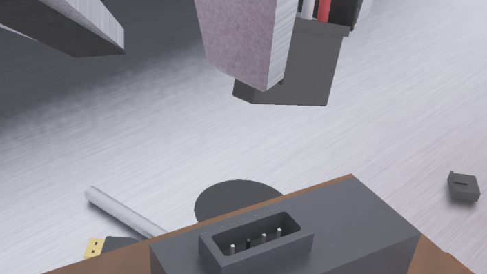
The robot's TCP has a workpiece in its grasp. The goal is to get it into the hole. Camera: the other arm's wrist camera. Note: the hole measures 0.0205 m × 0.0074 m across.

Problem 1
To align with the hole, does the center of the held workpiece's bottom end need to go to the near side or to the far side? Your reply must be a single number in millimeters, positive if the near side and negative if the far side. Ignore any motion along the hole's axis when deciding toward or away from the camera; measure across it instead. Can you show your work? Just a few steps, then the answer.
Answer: Leading end at (280, 101), hole at (256, 232)
Gap along the axis ≈ 32.6 mm
Pushed straight in, it lands at (266, 224)
Its miss has a component of 9.2 px to the far side
Scale that way ≈ 2.9 px/mm
Offset = 9.2 / 2.9 = 3.2 mm
So: 3.2

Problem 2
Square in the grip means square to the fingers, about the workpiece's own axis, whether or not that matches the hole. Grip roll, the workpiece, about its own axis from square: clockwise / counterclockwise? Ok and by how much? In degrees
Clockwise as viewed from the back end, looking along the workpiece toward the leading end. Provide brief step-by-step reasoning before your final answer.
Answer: Across its leading end, its midline runs from (240, 99) to (316, 102)
Square in the fingers, that would run from (249, 103) to (307, 99)
So it's rolled about 14° clockwise
So: 14 deg clockwise

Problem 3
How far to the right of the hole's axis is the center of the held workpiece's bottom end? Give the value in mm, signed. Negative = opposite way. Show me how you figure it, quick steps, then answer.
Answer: Leading end at (280, 101), hole at (256, 232)
Gap along the axis ≈ 32.6 mm
Pushed straight in, it lands at (266, 224)
Its miss has a component of 8.1 px right
Scale that way ≈ 4.33 px/mm
Offset = 8.1 / 4.33 = 1.9 mm
So: 1.9

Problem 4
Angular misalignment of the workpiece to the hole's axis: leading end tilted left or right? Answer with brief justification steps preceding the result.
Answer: Leading end at (280, 101)
10 mm back along its center line: (291, 49)
If it were straight, that would be at (286, 53)
The difference has a component of 4.8 px right
At about 5.37 px/mm, that's 4.8 / 5.37 = 0.9 mm
Its back end leans asin(0.9 / 10) = 5° that way, so its leading end points left
So: Left

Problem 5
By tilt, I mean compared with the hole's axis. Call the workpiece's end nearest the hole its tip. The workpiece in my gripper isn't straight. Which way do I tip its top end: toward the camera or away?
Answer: Toward the camera.

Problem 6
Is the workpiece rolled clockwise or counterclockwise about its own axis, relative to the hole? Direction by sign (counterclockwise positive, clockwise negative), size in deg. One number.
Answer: 5

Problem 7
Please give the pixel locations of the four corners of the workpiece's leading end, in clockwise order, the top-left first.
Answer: (230, 95), (305, 98), (328, 106), (251, 104)

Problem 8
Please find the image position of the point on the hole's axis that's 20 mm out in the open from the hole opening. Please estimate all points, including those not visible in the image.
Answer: (264, 161)

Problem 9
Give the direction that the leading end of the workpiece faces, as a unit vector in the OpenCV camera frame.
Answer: [-0.16, 0.93, 0.34]
